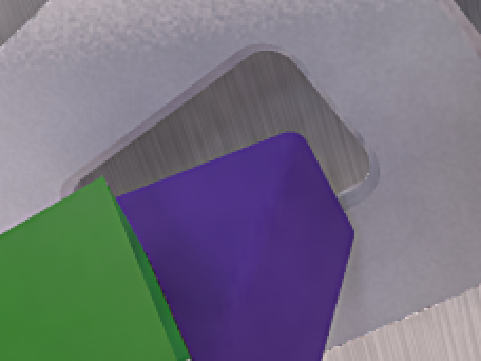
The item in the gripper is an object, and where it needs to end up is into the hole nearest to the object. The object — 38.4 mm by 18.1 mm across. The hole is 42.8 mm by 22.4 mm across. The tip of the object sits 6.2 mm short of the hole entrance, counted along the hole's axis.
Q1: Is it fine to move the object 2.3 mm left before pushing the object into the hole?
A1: No. Swing the object's rear end 5.9° left and 3.4° away from the camera, pivoting on its tip. Roll it 13.7° counterclockwise, as seen from its rear end. Then make that move, and guide it straight in.
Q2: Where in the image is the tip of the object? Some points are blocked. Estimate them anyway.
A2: (199, 227)
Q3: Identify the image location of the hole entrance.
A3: (205, 188)
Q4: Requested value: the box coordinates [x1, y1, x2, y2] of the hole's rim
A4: [58, 42, 380, 303]
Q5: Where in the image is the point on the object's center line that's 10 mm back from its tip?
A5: (181, 270)
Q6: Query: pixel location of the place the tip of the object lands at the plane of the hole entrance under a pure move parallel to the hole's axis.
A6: (215, 202)
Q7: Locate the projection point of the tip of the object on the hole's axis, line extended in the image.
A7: (189, 212)
